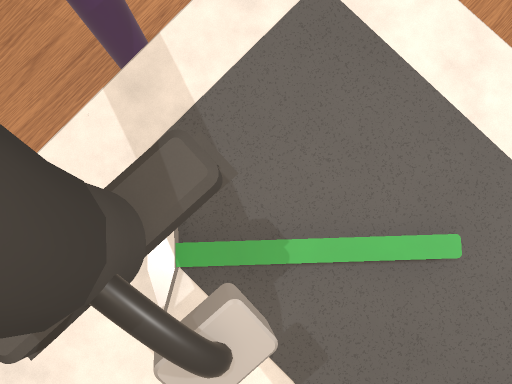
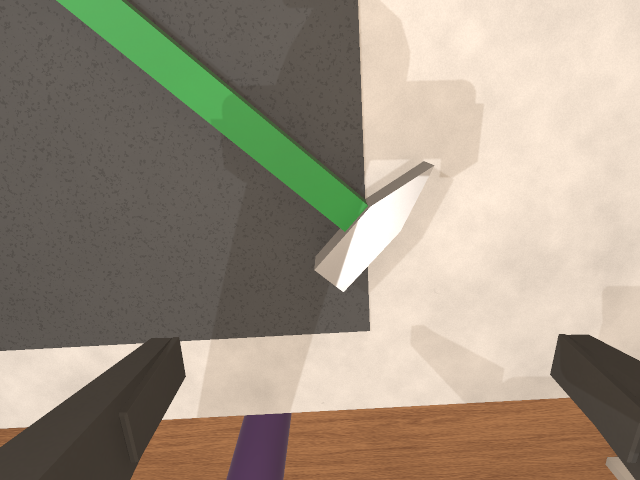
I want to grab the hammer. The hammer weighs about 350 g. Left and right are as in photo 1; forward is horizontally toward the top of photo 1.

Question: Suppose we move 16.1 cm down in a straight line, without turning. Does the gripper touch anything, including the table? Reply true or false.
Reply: true
